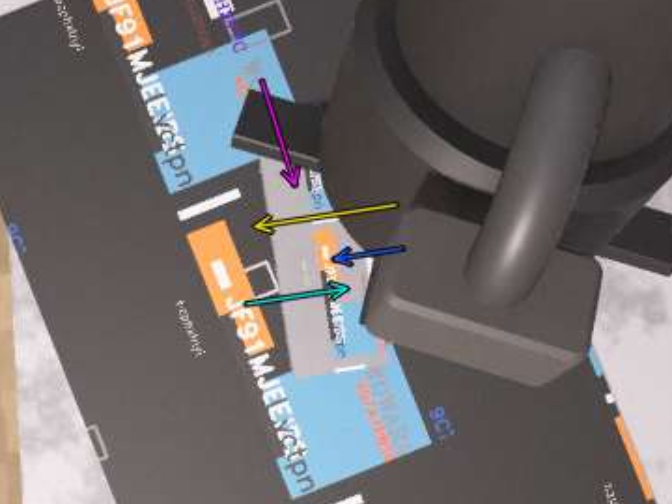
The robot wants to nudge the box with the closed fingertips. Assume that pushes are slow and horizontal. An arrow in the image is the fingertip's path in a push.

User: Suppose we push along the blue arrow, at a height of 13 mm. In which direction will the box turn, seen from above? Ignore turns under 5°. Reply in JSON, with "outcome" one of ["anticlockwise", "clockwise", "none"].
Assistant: {"outcome": "none"}
